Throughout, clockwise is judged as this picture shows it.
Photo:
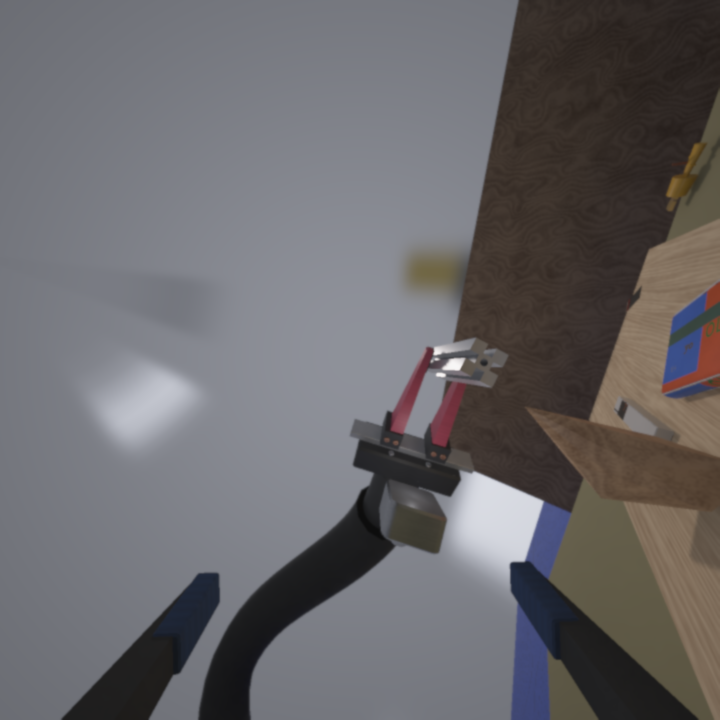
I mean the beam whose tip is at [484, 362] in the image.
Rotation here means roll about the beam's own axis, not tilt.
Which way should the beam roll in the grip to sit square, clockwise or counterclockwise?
Counterclockwise
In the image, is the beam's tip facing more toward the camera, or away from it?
Toward
